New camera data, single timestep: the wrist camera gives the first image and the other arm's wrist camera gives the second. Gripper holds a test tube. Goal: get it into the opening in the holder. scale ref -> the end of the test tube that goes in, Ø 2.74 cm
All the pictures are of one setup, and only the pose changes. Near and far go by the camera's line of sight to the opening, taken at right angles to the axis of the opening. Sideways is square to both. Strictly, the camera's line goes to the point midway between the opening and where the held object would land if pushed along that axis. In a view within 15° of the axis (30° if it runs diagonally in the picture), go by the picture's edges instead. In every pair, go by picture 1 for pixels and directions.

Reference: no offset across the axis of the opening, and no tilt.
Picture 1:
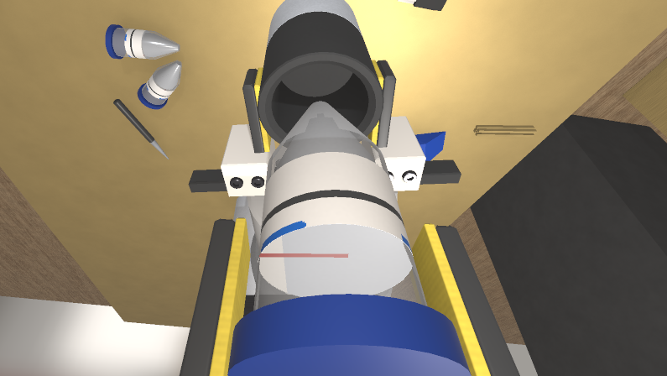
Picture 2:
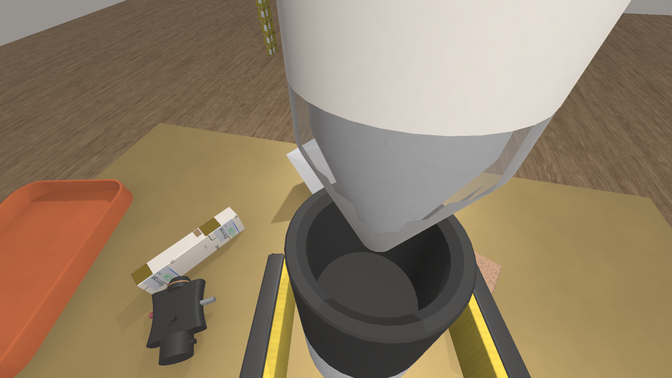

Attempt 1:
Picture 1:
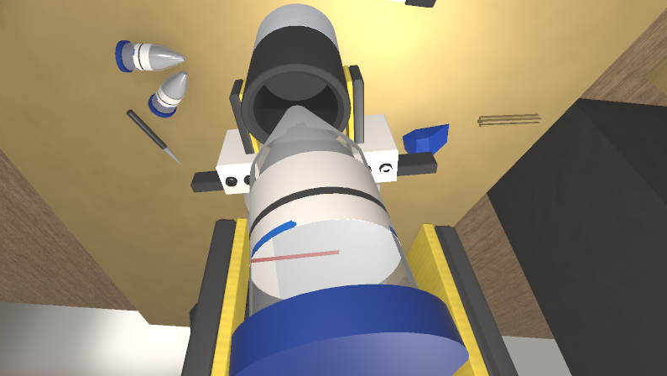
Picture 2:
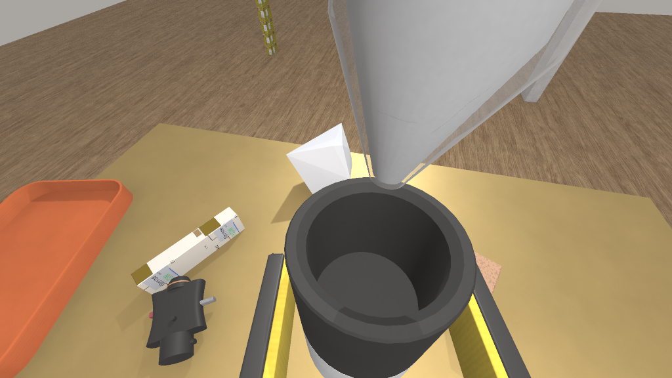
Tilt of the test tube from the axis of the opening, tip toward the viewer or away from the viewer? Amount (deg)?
away, 2°
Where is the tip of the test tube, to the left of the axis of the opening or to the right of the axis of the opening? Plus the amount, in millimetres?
right, 0.4 mm
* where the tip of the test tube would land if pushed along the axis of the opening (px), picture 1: [296, 96]

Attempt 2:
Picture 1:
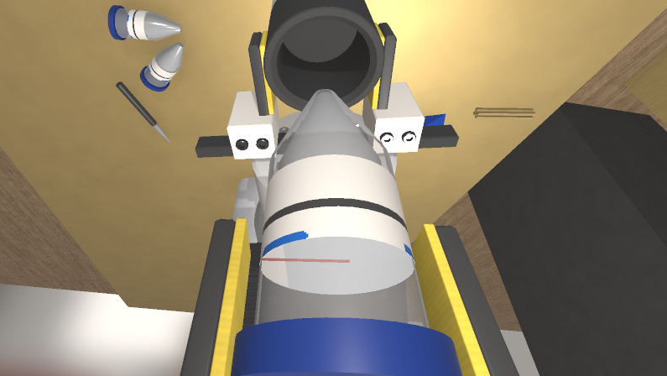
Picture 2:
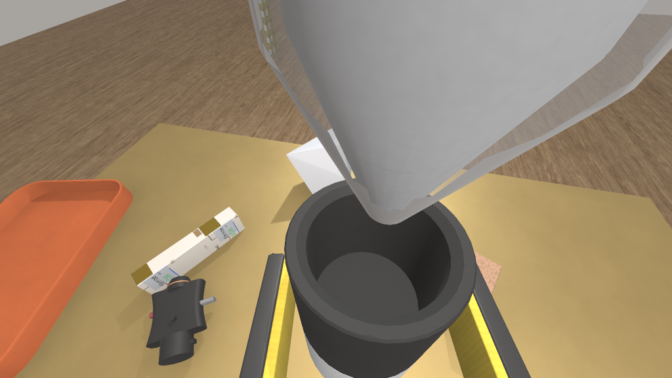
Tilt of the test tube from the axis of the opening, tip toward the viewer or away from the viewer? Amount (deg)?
toward, 5°
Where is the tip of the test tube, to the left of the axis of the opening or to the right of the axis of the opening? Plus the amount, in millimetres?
left, 0.6 mm
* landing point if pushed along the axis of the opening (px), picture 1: [322, 75]

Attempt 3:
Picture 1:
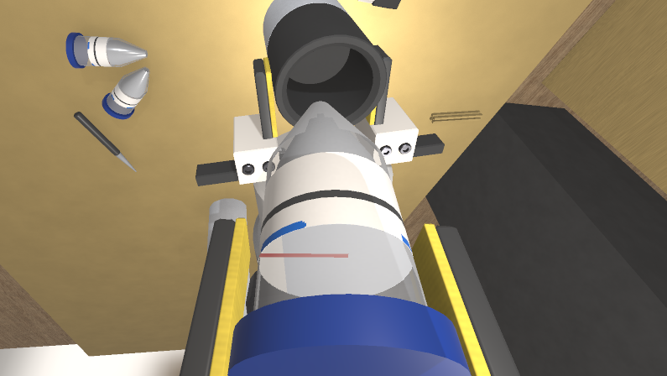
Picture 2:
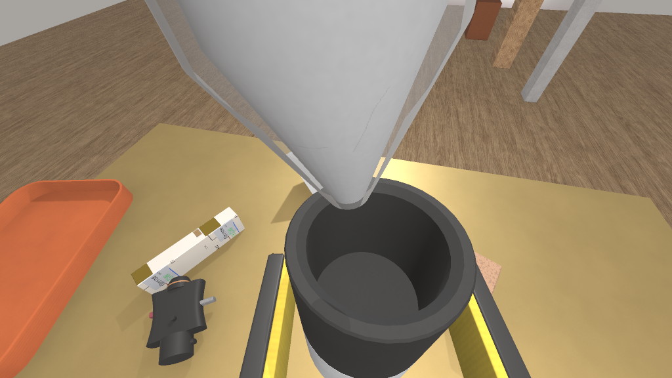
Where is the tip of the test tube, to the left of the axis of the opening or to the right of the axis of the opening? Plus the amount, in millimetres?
left, 5.5 mm
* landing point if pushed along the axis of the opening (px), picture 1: [312, 90]

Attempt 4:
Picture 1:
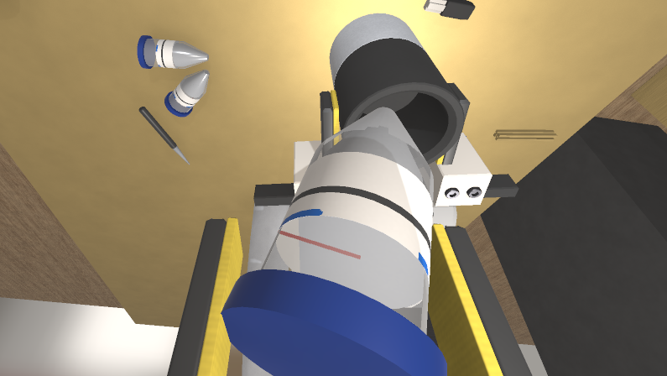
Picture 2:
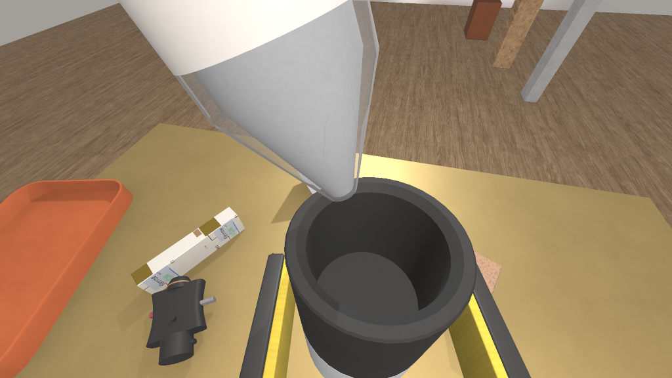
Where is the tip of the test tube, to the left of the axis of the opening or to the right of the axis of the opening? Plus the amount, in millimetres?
left, 3.1 mm
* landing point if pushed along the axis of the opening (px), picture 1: [381, 110]
